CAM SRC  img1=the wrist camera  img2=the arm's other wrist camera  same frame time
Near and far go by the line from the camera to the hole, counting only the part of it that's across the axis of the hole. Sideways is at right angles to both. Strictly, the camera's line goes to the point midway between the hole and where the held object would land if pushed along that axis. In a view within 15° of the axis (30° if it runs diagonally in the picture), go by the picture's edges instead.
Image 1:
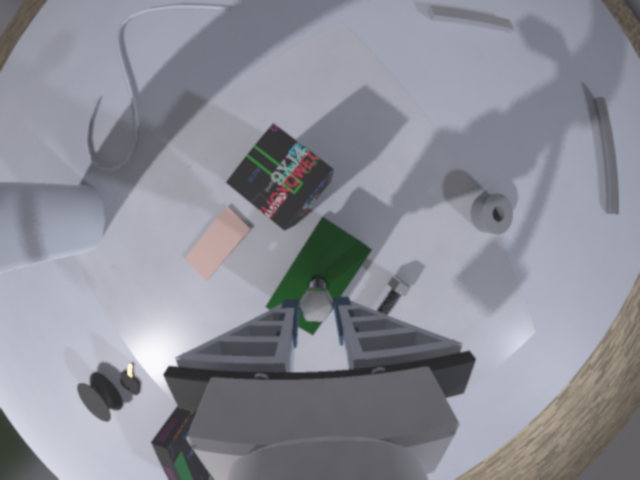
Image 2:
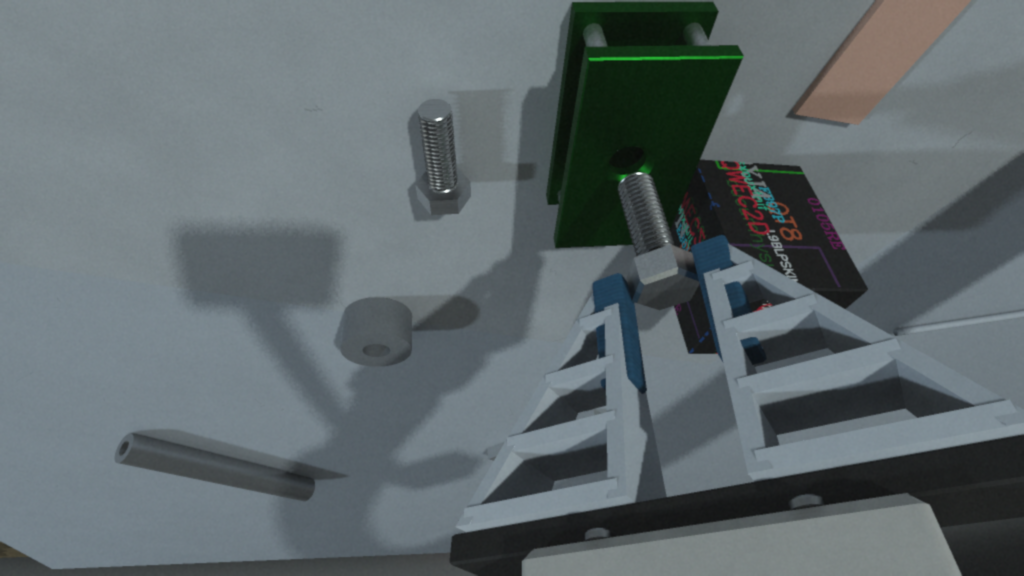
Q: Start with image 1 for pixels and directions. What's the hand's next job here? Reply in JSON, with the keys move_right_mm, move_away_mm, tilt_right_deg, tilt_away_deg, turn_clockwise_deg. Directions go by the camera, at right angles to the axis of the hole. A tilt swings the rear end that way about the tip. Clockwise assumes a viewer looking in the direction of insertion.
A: {"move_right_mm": 0.1, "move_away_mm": 0.0, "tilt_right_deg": 0, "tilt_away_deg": 0, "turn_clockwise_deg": 0}

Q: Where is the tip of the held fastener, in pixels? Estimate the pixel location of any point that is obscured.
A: [317, 286]

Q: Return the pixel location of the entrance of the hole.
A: [318, 283]

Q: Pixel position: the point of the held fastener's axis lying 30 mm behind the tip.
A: [316, 302]

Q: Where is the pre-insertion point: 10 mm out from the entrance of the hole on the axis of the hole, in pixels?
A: [318, 287]

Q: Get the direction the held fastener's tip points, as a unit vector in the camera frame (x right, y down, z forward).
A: [0.02, -0.11, 0.99]

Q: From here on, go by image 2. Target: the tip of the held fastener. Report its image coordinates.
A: [635, 184]

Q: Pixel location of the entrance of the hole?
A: [628, 165]

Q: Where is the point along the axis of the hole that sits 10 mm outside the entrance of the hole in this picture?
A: [636, 191]

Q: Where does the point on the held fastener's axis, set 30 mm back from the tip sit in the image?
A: [661, 270]

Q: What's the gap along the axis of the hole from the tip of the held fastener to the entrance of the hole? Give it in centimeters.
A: 0.75 cm

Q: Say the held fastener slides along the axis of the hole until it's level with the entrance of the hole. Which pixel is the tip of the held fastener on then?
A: [629, 165]

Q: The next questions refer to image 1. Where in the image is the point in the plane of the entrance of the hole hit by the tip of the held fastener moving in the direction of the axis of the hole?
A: [318, 283]

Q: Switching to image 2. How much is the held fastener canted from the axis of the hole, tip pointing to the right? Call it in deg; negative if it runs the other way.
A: 0
